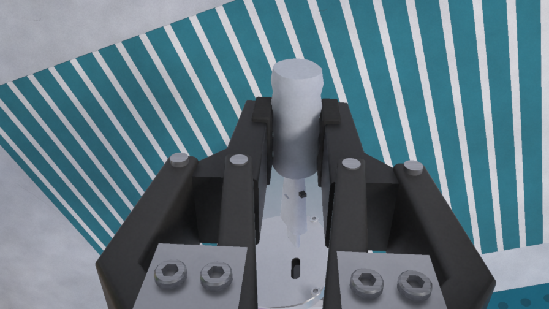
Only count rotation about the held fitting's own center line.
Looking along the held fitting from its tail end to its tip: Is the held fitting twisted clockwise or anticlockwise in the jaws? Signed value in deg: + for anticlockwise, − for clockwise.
+28.7
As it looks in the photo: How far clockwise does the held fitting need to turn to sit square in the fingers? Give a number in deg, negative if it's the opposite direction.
+28.7
